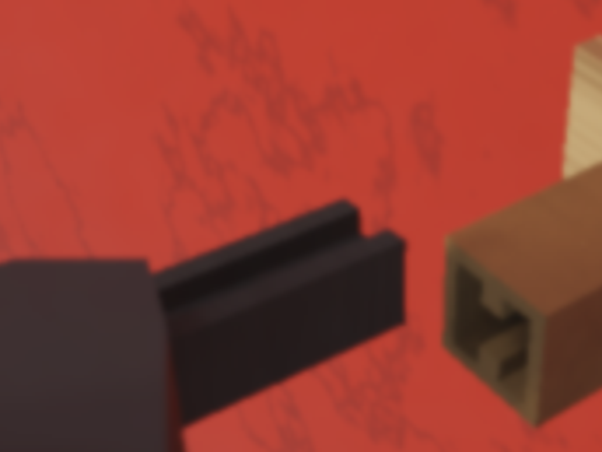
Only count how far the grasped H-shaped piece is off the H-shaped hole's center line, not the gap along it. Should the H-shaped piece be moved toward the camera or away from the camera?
toward the camera
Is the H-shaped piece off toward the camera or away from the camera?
away from the camera
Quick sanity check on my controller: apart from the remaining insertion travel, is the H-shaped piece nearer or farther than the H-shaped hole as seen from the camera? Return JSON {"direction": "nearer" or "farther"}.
{"direction": "farther"}
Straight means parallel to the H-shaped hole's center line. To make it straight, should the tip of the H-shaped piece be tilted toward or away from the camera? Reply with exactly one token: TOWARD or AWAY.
TOWARD
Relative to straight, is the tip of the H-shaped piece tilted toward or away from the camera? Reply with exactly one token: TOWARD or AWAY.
AWAY
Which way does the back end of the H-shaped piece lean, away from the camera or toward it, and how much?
Toward the camera, 3.1 degrees.
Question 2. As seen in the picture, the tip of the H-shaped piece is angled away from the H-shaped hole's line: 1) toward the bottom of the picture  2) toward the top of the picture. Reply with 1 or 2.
1
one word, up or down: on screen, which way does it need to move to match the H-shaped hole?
down
